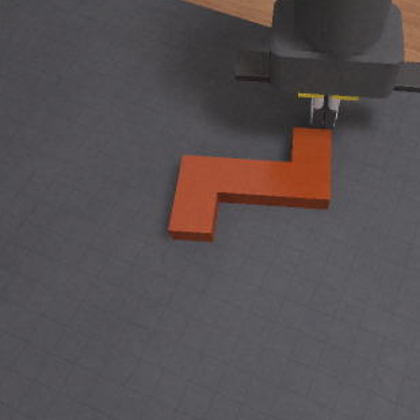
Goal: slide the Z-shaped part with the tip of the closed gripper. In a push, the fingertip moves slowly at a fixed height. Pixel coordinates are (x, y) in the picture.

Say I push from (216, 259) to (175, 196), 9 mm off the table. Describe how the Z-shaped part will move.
It slides, and turns clockwise by about 35° (seen from above).
